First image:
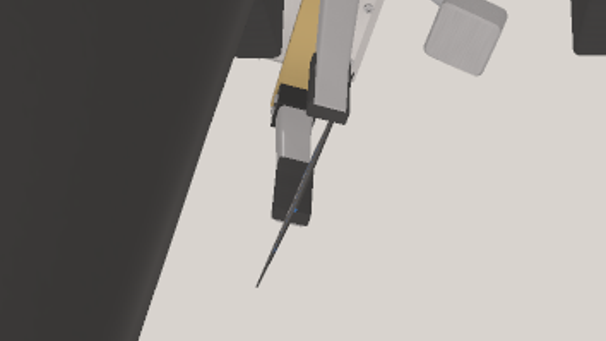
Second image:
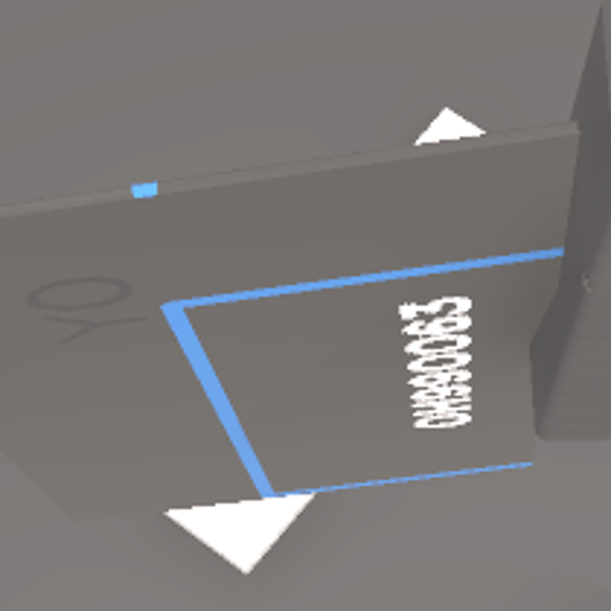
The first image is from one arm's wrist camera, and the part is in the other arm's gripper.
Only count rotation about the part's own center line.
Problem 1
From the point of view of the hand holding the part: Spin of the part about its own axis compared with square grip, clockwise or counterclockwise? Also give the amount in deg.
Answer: counterclockwise, 5°

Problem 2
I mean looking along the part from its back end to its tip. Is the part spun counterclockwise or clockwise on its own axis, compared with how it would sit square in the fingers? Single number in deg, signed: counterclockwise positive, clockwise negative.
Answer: +5

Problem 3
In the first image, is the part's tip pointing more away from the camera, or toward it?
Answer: toward

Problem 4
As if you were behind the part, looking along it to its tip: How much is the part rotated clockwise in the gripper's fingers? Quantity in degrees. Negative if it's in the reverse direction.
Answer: -5
